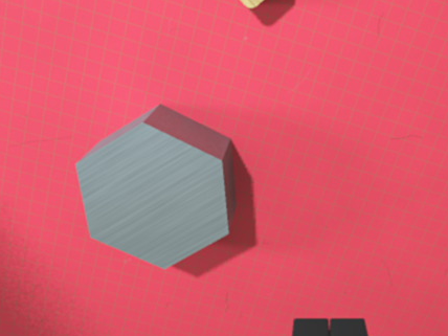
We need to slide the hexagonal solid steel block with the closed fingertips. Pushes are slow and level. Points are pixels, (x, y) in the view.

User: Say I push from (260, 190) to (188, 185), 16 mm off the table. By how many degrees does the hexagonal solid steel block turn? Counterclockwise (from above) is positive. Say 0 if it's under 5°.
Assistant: 0
